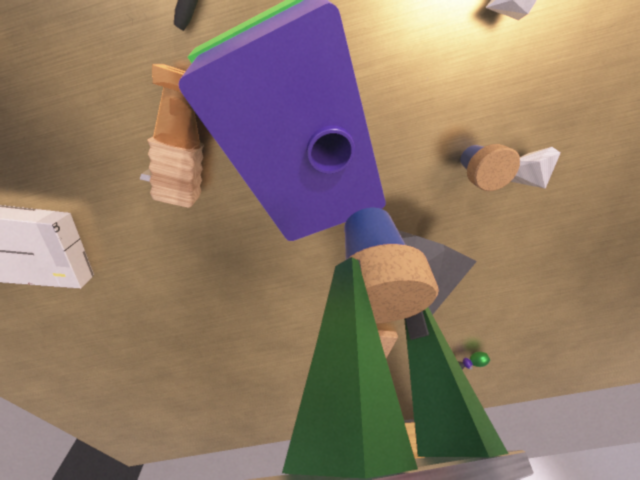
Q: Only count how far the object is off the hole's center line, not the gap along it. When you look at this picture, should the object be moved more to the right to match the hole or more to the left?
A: left
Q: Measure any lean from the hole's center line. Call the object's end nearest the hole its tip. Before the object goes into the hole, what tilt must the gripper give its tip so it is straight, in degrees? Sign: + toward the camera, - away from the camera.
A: -3°
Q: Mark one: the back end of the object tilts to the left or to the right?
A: left
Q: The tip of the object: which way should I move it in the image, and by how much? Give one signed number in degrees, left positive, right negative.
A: 4°
